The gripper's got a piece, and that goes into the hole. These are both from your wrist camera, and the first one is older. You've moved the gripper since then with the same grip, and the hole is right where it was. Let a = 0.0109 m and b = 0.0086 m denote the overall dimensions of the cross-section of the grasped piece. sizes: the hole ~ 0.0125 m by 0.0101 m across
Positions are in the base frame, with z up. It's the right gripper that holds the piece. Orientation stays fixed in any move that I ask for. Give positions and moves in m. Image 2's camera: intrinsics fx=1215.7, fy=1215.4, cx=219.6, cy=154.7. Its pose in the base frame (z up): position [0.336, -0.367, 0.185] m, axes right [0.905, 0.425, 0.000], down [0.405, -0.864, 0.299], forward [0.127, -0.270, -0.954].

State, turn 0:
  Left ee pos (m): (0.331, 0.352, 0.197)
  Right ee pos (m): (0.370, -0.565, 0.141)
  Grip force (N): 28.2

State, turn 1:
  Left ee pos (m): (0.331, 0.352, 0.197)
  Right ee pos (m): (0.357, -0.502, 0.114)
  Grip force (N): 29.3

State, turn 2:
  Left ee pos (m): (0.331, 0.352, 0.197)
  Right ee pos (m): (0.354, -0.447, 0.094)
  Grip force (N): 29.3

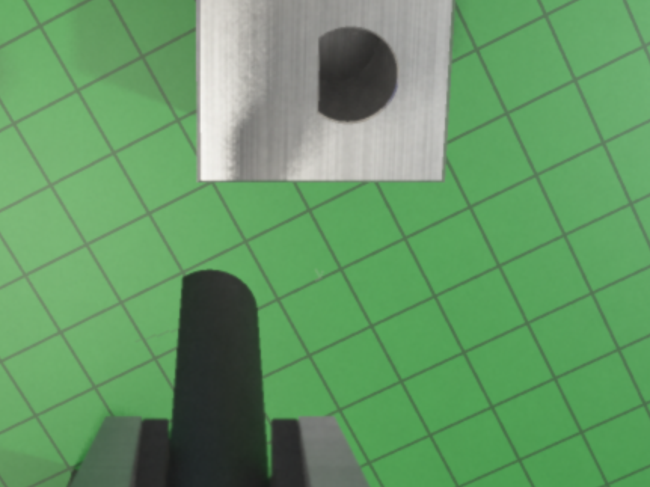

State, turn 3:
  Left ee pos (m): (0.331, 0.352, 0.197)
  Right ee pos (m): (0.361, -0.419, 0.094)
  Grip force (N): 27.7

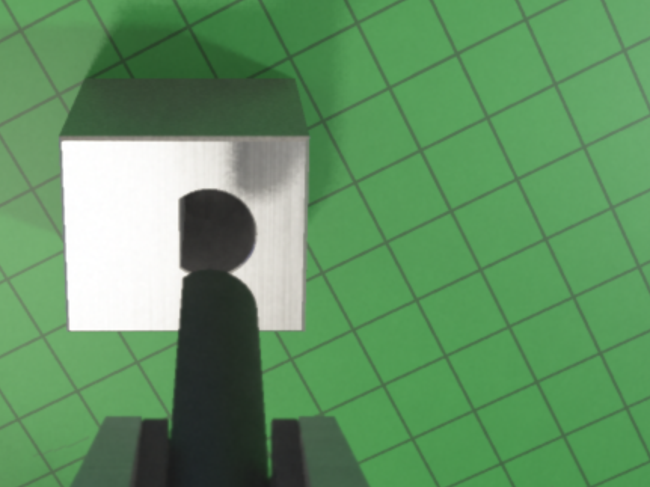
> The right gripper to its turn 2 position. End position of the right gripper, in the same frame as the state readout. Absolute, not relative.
(0.354, -0.447, 0.094)
